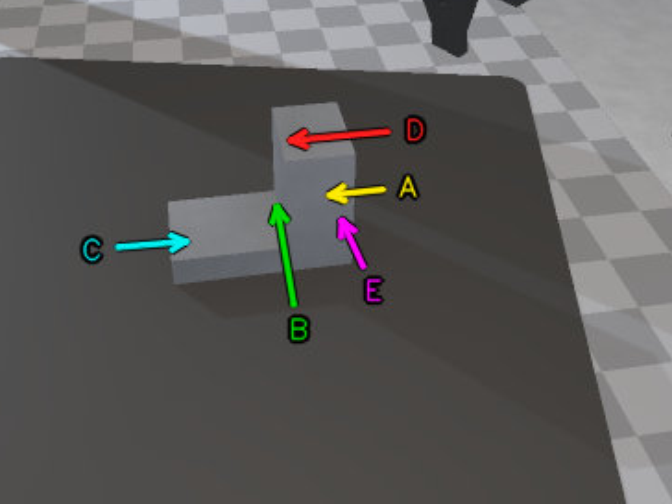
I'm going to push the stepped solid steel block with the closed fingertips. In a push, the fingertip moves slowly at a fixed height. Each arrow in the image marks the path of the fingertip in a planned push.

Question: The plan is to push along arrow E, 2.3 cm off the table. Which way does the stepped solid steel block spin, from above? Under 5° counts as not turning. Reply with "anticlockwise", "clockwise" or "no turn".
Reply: anticlockwise

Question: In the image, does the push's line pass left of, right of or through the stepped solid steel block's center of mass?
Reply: Right of it

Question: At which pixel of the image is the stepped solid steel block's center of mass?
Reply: (287, 200)

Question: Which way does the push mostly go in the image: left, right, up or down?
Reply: up

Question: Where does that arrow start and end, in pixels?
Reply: From (363, 266) to (341, 220)
